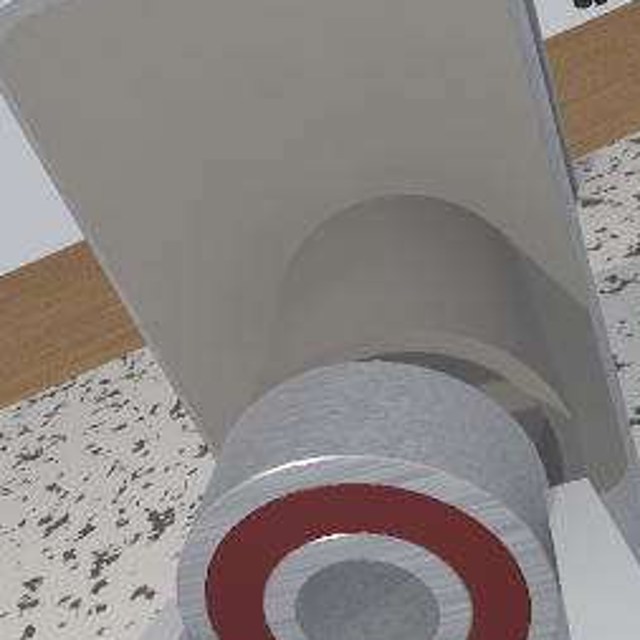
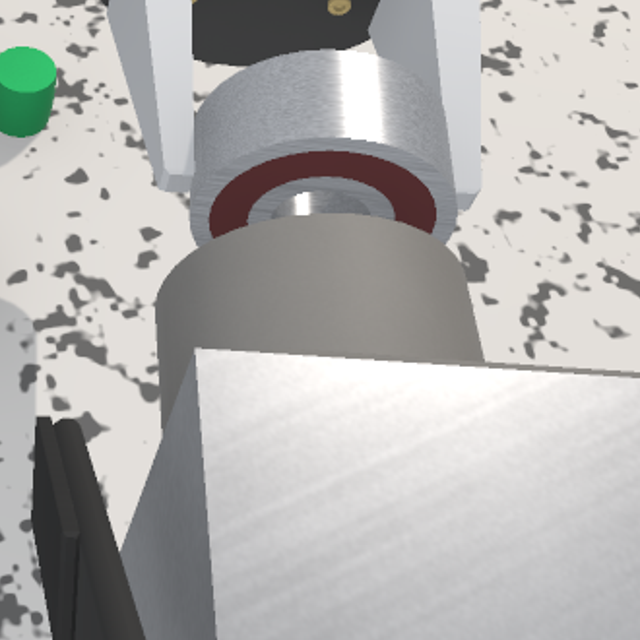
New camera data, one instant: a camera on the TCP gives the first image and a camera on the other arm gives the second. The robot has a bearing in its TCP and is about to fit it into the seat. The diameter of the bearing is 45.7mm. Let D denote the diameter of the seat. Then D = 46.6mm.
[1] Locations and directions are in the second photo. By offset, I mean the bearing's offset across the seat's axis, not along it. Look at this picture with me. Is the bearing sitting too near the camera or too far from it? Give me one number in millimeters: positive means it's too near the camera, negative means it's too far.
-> +6.2 mm
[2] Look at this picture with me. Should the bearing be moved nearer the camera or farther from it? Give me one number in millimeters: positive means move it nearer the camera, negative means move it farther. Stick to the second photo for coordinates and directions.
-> -6.2 mm
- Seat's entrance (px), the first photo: (411, 488)
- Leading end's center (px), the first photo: (381, 508)
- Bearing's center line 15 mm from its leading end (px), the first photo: (371, 583)
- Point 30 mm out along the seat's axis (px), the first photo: (415, 627)
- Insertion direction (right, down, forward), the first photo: [-0.03, -0.59, 0.81]
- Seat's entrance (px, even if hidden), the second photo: (306, 304)
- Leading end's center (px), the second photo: (320, 221)
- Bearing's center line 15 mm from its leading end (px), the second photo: (316, 157)
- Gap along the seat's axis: 13.2 mm
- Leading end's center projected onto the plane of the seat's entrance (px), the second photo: (329, 282)
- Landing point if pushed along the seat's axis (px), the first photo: (382, 455)
